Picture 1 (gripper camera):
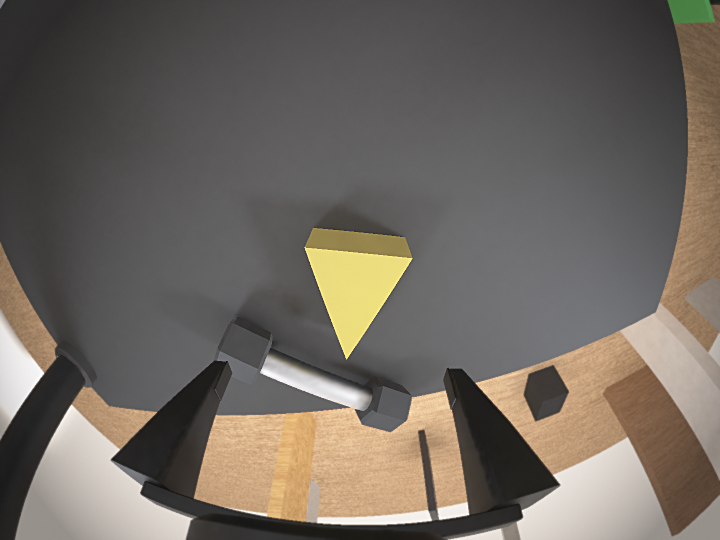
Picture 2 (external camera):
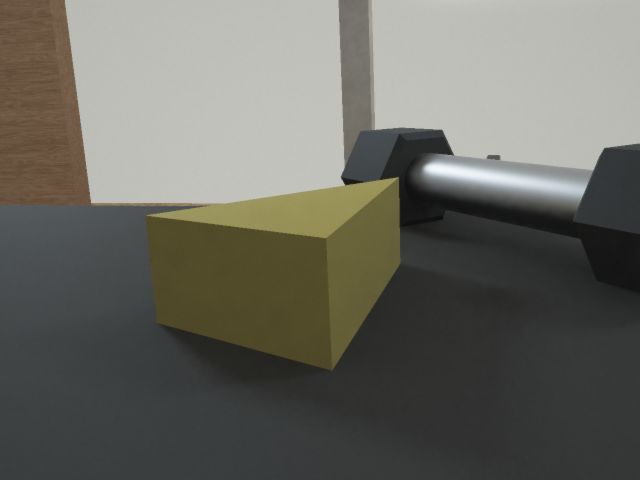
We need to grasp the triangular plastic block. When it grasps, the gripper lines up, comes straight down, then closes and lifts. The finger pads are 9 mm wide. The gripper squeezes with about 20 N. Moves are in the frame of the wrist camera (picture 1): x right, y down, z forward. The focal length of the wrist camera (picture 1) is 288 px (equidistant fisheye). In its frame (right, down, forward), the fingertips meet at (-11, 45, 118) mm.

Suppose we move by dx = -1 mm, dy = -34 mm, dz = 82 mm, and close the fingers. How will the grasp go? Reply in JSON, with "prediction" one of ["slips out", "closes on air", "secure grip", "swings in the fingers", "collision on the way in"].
{"prediction": "secure grip"}
